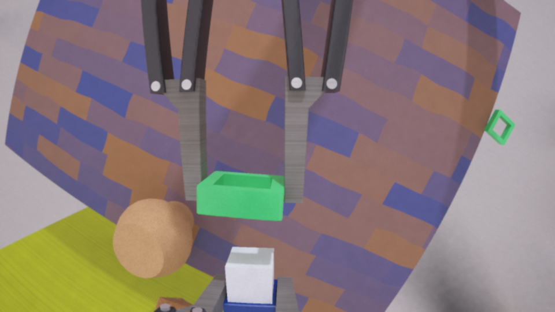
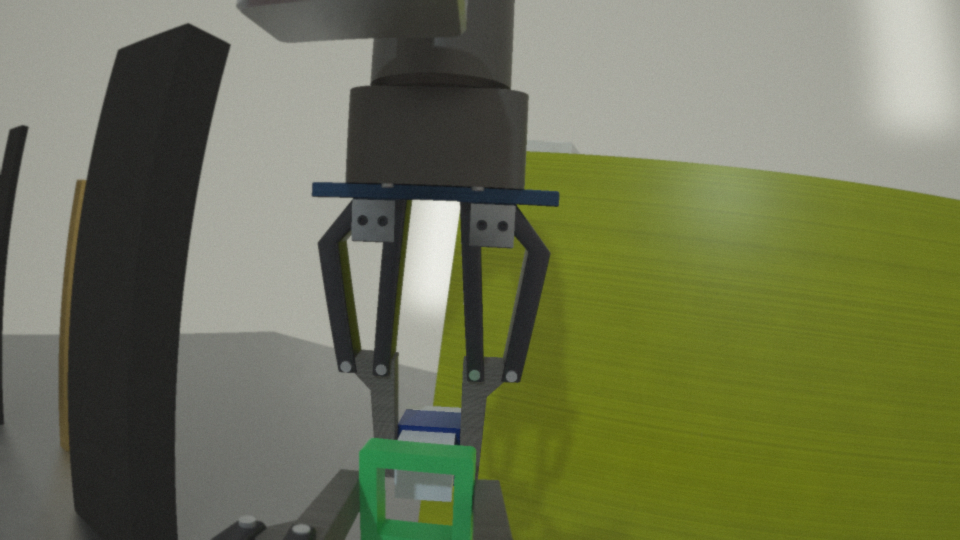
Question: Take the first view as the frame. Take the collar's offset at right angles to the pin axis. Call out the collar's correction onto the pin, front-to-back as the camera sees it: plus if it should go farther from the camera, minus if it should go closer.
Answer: +5.3 mm
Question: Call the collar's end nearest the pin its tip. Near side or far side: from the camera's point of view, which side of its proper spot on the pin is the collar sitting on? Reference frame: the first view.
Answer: Near side
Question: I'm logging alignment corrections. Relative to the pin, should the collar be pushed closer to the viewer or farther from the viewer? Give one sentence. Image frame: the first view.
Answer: It should be pushed farther from the viewer.
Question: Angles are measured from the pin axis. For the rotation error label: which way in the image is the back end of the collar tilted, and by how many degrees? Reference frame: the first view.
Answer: Right, 4°
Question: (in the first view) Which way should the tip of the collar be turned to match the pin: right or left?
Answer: Right
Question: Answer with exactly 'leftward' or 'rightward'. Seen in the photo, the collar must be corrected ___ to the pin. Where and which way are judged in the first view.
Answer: rightward
